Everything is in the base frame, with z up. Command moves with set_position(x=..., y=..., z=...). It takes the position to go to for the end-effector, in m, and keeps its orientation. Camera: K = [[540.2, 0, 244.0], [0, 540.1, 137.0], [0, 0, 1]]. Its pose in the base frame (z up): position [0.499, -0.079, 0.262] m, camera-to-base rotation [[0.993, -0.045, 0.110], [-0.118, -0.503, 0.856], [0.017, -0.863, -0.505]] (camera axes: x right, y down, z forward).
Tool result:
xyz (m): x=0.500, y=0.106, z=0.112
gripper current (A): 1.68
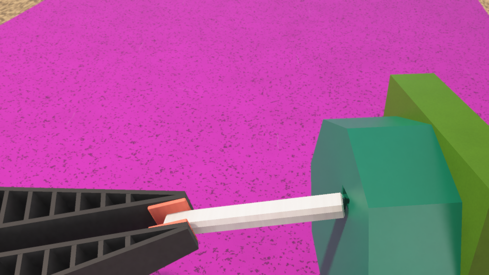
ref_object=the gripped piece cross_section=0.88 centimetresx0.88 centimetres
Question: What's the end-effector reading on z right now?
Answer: 0.112 m
